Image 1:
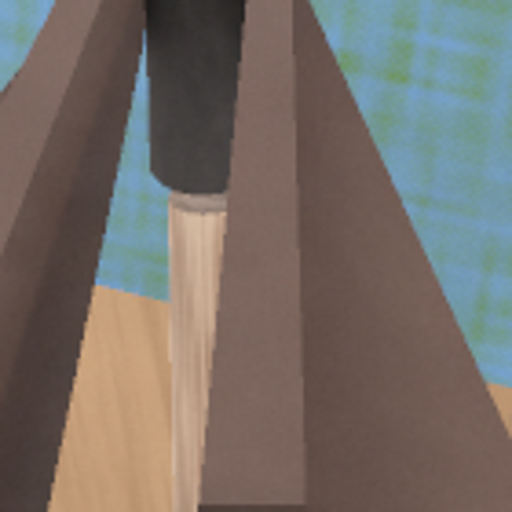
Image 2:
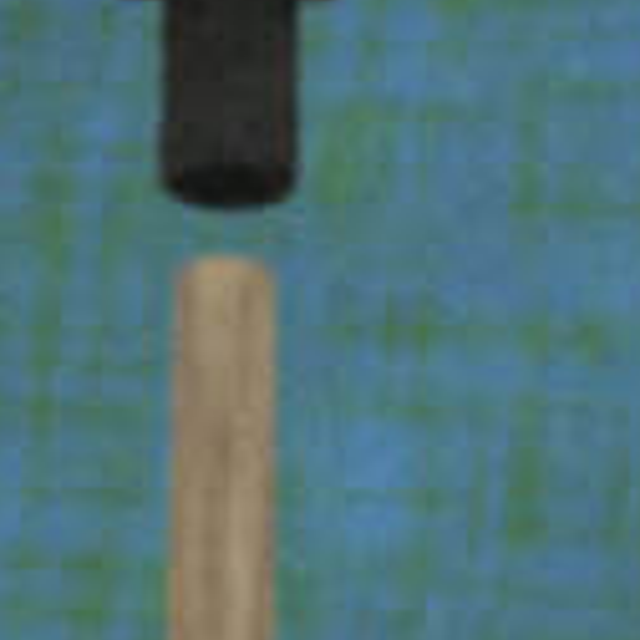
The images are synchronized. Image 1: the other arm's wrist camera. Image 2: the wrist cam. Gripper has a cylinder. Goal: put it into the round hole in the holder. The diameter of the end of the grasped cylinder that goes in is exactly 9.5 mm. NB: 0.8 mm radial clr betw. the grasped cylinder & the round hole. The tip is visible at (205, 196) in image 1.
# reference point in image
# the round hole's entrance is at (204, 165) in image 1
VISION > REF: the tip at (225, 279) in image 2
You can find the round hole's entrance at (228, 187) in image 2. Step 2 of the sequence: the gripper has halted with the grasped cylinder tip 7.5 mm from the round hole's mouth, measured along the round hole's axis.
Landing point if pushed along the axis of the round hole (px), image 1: (204, 143)
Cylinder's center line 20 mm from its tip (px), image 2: (222, 472)

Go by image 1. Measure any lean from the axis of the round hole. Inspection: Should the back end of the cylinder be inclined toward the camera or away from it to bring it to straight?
The back end should be inclined 6.5° away from the camera.
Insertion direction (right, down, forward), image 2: [0.00, -0.96, 0.29]
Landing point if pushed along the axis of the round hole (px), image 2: (226, 207)
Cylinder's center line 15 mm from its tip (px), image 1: (206, 307)

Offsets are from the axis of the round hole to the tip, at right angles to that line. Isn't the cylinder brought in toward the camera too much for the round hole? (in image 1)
No

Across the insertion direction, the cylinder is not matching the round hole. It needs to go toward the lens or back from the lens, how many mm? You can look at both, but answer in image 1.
Toward the lens, 5.0 mm.
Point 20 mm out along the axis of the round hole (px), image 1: (207, 307)

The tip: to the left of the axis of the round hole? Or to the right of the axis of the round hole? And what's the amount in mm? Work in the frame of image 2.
Left, 0.2 mm
